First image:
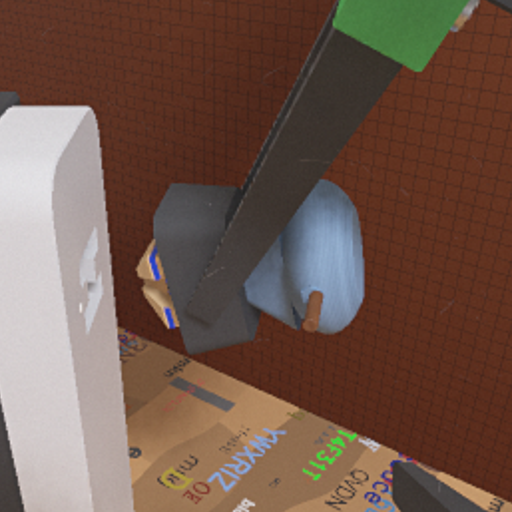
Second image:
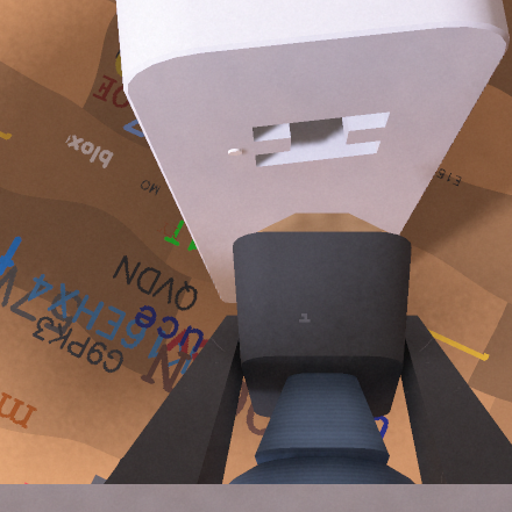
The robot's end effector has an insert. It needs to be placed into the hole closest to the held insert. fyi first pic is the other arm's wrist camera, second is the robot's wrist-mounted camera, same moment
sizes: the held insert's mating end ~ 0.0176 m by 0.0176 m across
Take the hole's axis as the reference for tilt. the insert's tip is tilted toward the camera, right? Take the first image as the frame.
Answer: no
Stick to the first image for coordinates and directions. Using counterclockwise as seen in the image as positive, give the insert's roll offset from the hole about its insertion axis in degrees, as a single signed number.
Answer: 2
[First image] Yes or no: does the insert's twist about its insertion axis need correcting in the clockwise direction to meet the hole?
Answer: Yes
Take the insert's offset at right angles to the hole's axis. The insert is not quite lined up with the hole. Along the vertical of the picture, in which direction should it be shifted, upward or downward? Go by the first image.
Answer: Downward
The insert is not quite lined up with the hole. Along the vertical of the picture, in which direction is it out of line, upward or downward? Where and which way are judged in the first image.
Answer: Upward
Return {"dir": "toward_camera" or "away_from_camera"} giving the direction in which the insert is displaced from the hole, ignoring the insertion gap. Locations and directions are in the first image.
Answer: {"dir": "toward_camera"}
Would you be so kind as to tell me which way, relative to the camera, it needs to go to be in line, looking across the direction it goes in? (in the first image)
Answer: Away from the camera
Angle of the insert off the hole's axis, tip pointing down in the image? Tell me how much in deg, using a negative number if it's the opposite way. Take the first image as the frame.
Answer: 6
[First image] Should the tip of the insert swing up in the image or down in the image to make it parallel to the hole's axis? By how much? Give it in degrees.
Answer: 6° up
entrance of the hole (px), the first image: (91, 279)
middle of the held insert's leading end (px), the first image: (145, 274)
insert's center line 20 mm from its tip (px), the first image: (231, 266)
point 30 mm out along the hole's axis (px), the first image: (222, 283)
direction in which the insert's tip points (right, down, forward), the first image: [-0.93, 0.04, 0.37]
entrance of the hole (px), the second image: (319, 141)
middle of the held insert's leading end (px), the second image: (322, 224)
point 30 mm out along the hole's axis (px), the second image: (347, 349)
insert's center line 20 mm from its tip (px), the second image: (322, 366)
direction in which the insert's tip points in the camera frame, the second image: [0.00, -0.89, 0.45]
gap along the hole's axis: 0.0129 m
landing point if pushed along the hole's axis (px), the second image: (310, 136)
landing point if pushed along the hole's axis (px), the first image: (89, 272)
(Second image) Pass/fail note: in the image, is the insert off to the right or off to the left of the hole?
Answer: Off to the left
